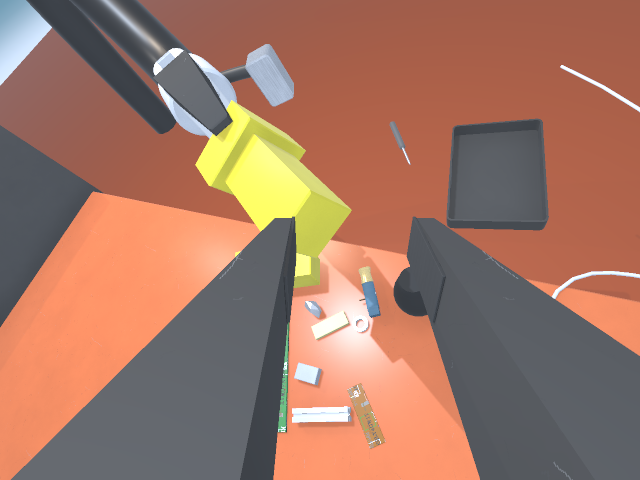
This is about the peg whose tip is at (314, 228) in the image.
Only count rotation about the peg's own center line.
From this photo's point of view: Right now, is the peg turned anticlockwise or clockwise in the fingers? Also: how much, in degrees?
anticlockwise, 19.5°

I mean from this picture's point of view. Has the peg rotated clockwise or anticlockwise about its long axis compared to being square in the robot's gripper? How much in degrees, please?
anticlockwise, 19.5°

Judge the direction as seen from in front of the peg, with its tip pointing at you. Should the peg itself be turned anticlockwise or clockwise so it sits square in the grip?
clockwise

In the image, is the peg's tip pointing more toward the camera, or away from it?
toward
